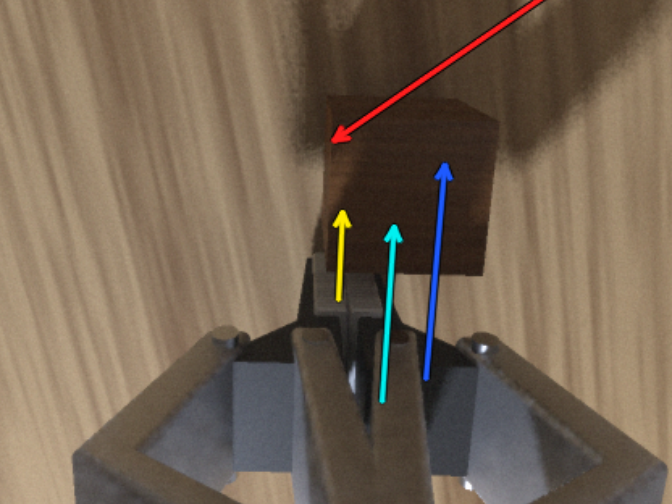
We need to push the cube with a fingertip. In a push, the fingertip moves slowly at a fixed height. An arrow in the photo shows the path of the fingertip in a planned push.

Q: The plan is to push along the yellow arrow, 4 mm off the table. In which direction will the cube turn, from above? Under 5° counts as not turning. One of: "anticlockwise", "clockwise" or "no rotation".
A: clockwise
